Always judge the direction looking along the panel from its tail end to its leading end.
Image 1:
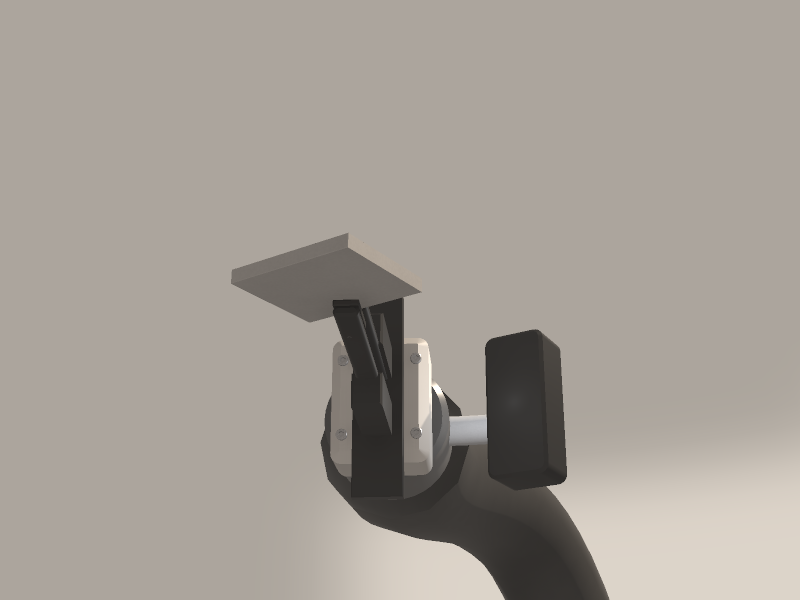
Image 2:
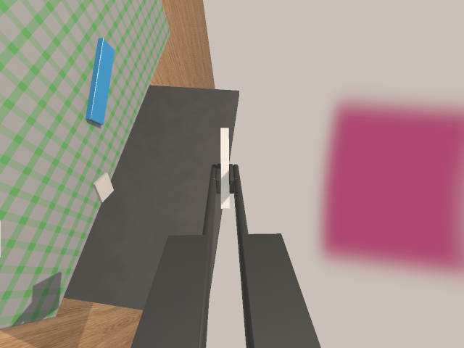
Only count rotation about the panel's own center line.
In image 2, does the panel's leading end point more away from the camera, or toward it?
Away
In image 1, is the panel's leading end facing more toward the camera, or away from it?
Toward
